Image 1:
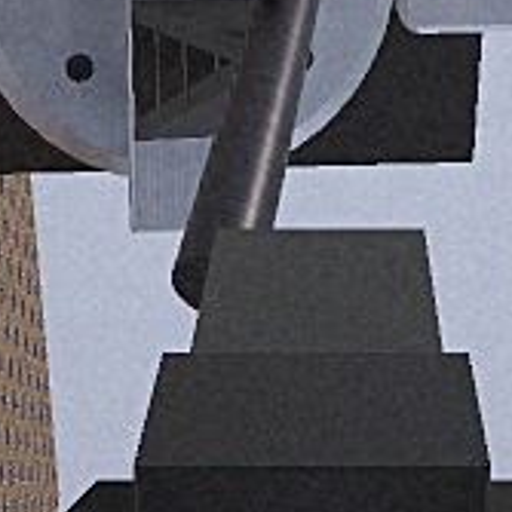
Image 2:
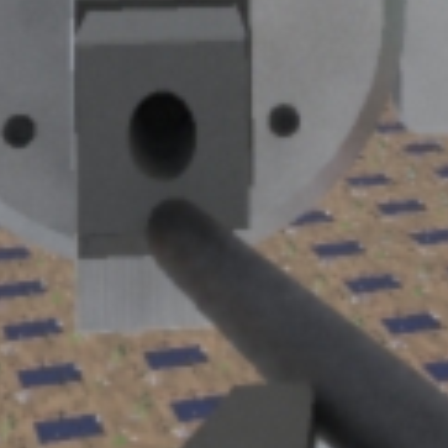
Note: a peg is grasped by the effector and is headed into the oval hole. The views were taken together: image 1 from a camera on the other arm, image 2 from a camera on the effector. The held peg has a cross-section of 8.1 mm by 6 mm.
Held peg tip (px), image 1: (214,289)
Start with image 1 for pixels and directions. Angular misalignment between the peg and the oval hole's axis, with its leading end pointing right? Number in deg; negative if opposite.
-3
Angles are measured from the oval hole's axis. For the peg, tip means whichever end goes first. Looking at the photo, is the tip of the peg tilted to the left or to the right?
To the left.
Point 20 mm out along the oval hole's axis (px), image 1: (323,220)
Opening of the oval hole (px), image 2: (162,136)
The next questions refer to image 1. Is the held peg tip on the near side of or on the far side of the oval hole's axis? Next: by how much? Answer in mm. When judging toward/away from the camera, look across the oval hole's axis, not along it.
0.5 mm to the near side
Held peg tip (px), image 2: (182,240)
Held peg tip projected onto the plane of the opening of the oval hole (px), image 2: (182,238)
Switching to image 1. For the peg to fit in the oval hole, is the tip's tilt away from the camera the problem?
Yes
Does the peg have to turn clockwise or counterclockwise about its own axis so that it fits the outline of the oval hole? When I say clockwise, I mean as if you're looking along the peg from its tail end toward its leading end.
Clockwise
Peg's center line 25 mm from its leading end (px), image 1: (251,146)
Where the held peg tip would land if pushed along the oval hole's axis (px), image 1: (214,292)
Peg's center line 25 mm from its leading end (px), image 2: (242,294)
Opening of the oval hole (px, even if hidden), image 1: (320,309)
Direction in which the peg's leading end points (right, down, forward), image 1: [-0.07, 0.39, -0.92]
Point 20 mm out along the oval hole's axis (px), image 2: (160,183)
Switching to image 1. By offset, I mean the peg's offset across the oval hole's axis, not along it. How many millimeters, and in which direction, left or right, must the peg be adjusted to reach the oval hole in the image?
9.4 mm, right
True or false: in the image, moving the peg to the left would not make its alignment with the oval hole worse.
False
